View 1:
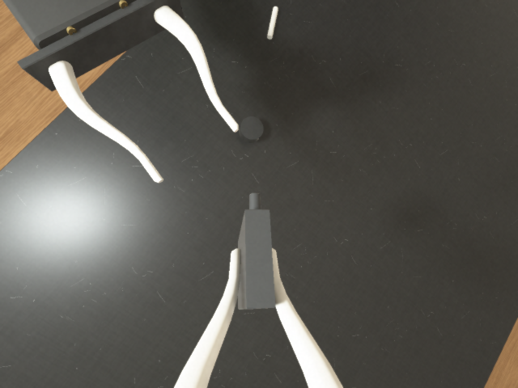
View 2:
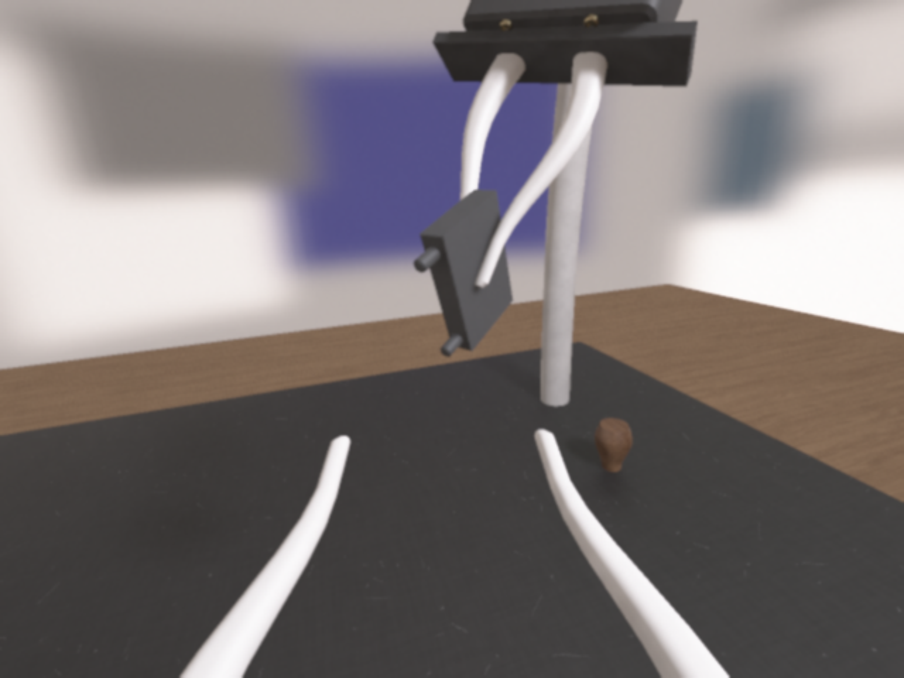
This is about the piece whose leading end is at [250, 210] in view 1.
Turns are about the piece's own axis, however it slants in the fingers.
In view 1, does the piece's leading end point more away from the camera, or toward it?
away
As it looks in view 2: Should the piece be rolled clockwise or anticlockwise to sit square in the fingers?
clockwise
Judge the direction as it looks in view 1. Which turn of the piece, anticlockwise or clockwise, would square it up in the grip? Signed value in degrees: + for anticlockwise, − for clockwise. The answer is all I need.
7
